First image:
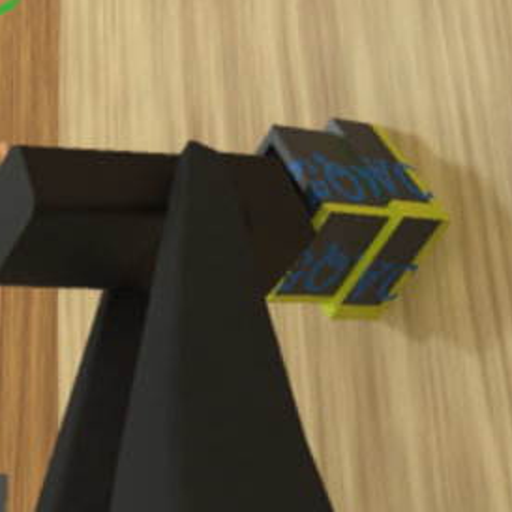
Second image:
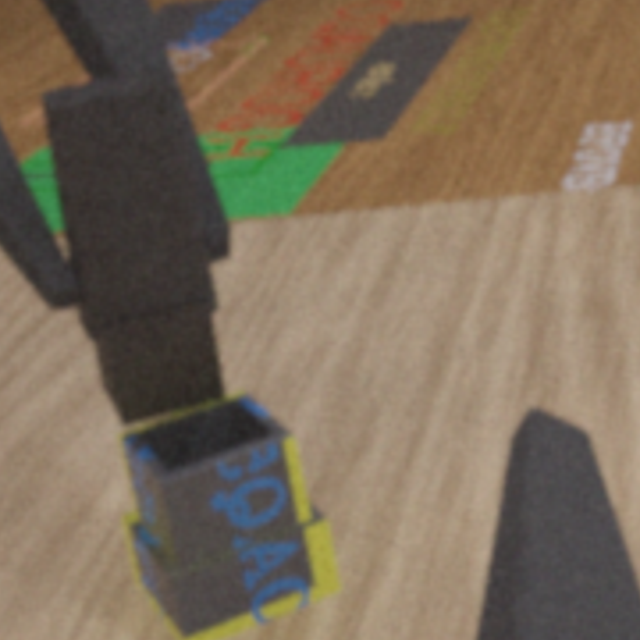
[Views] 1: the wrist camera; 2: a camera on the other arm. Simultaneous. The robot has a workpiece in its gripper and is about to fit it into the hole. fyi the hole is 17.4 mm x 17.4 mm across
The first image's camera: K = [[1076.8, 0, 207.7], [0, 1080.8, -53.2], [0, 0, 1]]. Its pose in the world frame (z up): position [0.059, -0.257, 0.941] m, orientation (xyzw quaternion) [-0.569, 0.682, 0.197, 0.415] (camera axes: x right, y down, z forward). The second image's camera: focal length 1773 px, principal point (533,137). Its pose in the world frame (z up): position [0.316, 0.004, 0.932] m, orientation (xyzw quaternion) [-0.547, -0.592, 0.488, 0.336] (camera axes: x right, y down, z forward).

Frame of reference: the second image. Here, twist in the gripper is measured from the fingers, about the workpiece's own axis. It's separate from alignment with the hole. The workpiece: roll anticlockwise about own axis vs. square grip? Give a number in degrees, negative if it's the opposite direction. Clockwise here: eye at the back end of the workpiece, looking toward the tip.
-6
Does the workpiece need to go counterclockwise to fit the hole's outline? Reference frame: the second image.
Yes
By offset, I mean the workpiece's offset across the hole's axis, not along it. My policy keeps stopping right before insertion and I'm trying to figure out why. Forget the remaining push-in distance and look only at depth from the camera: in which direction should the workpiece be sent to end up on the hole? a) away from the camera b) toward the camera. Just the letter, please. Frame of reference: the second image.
b
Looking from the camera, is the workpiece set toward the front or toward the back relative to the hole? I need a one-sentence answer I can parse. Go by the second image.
It is set toward the back.
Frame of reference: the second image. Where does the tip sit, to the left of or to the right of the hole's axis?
left
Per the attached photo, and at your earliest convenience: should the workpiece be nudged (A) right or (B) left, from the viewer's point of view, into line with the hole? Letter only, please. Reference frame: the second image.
A
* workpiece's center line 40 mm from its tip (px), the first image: (67,218)
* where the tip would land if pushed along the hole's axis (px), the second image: (170,424)
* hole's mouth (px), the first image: (269,211)
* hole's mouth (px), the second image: (204,432)
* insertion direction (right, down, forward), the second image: [0.14, 0.94, 0.30]
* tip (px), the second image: (164,395)
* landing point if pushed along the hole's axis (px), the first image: (296,228)
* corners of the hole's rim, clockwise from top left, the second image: (134,432), (236,397), (275,433), (168,471)
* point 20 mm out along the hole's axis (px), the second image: (179,316)
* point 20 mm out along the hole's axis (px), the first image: (178,203)
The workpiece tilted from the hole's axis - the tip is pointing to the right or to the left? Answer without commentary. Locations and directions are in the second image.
left
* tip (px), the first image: (274,227)
